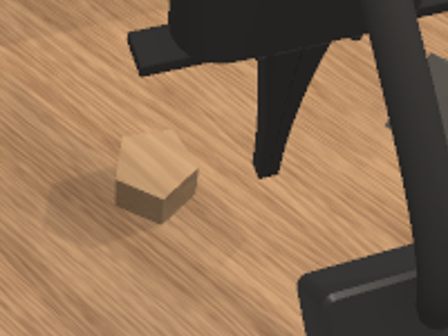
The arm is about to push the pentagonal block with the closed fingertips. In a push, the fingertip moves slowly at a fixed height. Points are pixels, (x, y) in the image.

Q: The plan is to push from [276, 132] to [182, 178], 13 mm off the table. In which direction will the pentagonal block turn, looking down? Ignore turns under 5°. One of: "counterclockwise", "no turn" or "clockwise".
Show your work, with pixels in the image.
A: In the image, it goes mostly left.
The center of mass is at [153, 175].
The push's line passes below the center of mass.
Pushing left, below the center of mass, turns it clockwise.
Answer: clockwise
